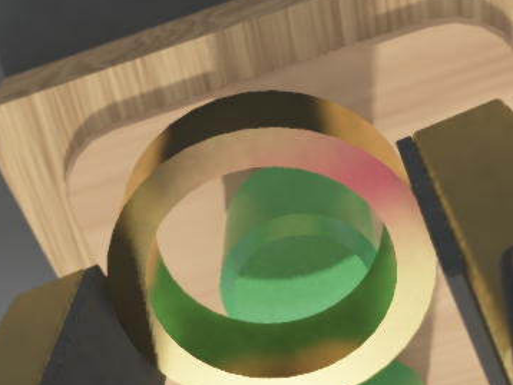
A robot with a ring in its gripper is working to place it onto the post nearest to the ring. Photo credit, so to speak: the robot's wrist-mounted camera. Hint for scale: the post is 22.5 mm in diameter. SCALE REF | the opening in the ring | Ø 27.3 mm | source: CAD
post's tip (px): (303, 295)
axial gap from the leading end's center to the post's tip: 5.0 mm
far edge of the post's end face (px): (304, 351)
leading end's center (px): (269, 231)
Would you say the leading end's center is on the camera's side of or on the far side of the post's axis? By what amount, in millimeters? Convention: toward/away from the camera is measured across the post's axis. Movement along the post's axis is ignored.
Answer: 12.6 mm to the camera's side
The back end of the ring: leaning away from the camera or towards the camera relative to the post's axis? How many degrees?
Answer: 1 degree away
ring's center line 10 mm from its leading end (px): (271, 275)
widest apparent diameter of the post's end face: 138 px
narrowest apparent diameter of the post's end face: 116 px
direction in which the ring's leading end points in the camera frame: [-0.03, -0.49, 0.87]
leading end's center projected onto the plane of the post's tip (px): (269, 212)
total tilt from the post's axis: 2 degrees
